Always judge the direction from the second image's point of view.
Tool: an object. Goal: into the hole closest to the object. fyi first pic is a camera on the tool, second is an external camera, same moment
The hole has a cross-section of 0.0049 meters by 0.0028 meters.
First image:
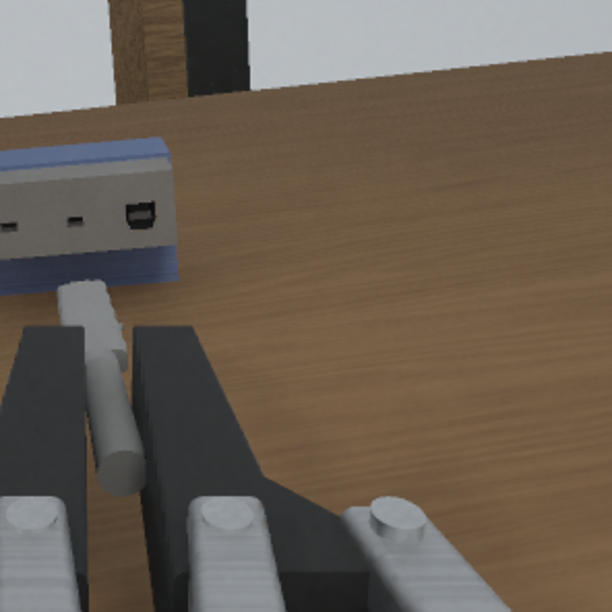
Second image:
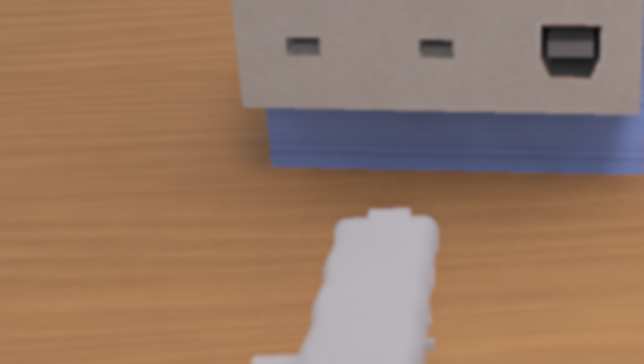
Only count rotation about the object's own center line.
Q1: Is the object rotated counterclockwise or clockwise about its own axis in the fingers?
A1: Counterclockwise
